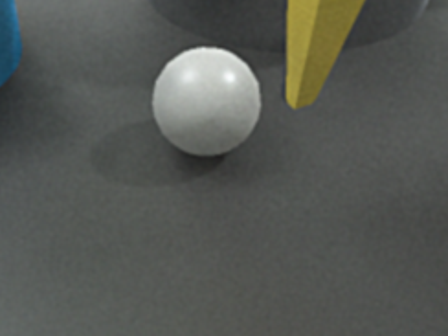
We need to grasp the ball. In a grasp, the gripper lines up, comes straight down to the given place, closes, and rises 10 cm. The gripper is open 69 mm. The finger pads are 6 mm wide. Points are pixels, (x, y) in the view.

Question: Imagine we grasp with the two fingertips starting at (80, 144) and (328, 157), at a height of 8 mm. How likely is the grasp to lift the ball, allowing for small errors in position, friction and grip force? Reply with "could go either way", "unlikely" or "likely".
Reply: unlikely
